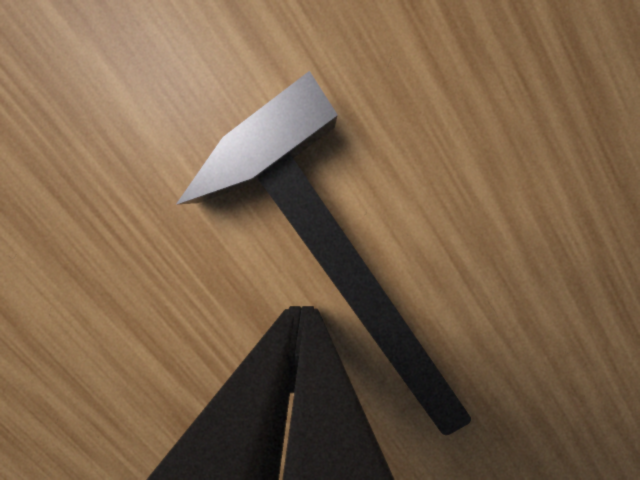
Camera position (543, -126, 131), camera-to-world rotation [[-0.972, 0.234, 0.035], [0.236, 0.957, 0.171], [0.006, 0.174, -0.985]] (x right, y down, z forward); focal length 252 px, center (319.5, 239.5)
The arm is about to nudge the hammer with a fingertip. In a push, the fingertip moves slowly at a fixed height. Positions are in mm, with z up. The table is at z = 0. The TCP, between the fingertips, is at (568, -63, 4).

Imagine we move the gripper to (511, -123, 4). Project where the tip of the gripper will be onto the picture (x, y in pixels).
(382, 186)

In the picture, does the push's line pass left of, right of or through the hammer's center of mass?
Right of it

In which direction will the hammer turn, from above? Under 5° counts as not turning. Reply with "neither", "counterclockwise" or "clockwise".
counterclockwise
